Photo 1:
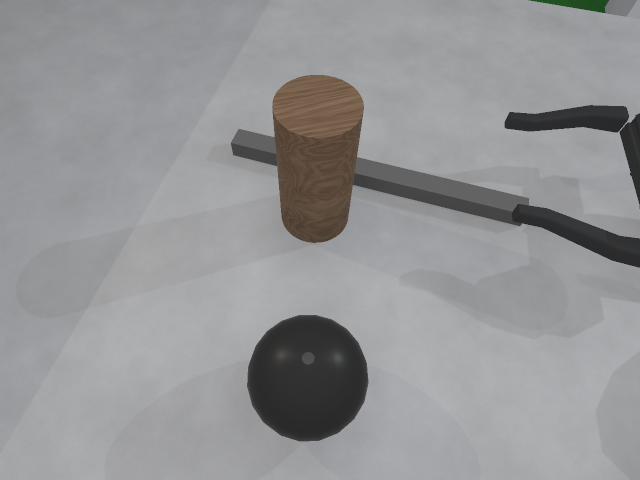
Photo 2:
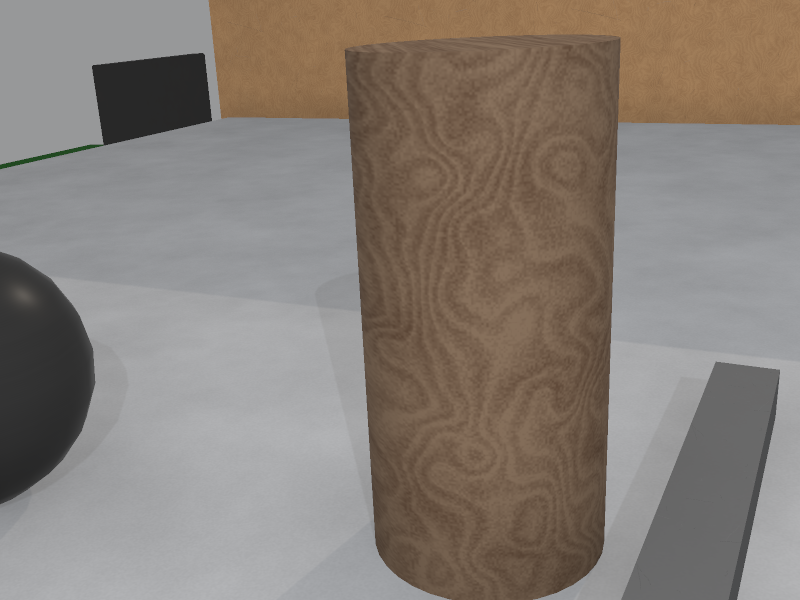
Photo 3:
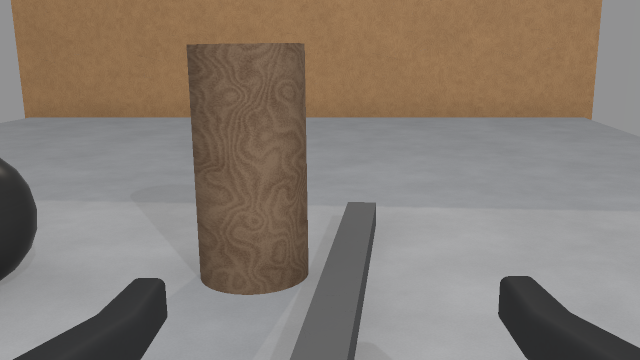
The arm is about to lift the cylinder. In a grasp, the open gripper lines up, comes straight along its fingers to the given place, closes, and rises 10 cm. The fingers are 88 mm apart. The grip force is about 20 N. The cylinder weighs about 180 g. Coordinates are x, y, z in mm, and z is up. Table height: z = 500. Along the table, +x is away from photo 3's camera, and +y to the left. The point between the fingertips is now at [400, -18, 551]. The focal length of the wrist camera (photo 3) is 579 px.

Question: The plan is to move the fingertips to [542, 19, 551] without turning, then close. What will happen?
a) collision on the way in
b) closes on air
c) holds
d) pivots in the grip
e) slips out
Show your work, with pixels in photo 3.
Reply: Open fingertips: [165, 183] and [339, 182]
Their height above the table: 51 mm
Way in: clear.
The fingers overlap it by 21 mm from their tips.
Width at the pads: 54 mm
Once gripped, the pads press on it about 15° from head-on.
Weight: about 180 g
Center of mass: [250, 163]
The pads can hold that.
Answer: c

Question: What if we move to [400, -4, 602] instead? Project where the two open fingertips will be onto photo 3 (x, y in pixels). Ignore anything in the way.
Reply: [95, 108] and [453, 104]

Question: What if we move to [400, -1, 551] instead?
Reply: [103, 301] and [434, 299]

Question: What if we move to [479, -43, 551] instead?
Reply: [281, 216] and [503, 215]
